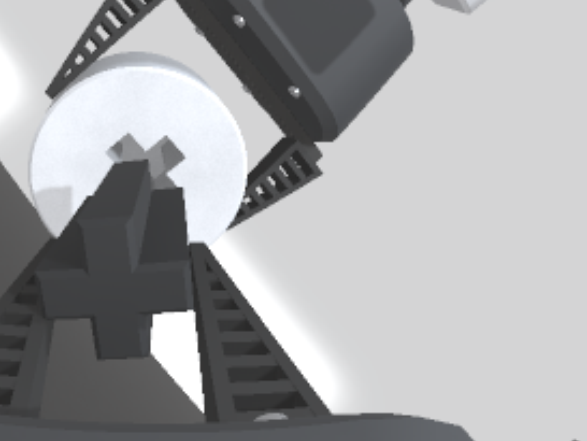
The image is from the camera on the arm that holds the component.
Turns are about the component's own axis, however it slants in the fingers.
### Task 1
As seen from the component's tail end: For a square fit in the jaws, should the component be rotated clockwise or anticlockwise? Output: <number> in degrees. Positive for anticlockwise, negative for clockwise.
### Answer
-8.1
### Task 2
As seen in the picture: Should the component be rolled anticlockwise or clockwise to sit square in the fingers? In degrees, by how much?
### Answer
8.1° clockwise
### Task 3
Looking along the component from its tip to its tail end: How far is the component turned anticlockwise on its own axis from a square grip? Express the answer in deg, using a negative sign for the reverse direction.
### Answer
-8.1
